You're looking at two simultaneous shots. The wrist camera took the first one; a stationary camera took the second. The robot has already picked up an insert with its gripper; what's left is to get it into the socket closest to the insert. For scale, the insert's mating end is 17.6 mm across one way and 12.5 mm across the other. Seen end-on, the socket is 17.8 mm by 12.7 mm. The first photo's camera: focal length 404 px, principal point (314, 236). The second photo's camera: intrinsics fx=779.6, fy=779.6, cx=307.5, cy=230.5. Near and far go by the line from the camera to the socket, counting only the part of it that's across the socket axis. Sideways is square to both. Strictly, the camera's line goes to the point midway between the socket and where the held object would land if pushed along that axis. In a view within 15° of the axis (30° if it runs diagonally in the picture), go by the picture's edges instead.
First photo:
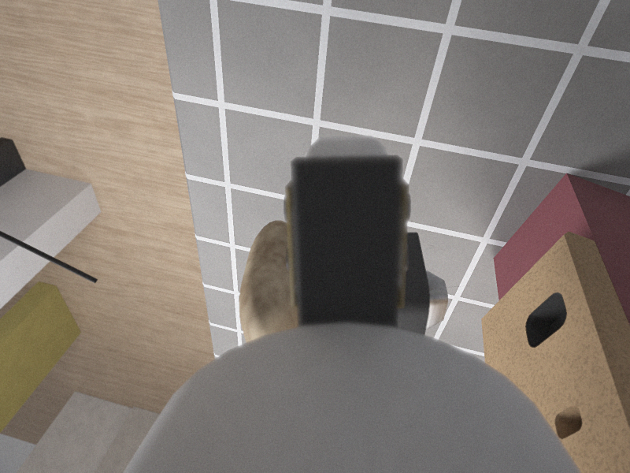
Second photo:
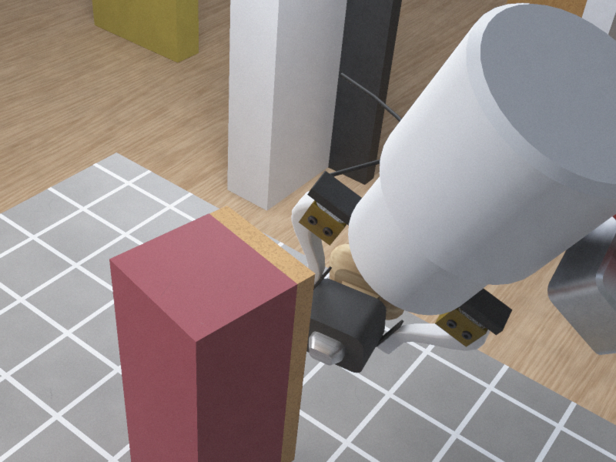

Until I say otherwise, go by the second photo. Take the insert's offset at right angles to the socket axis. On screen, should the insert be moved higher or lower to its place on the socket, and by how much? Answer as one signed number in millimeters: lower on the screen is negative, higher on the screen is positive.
-5 mm
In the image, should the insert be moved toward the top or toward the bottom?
Bottom
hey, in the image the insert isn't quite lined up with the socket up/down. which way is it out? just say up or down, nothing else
up
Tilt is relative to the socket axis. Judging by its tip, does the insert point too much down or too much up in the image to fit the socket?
down
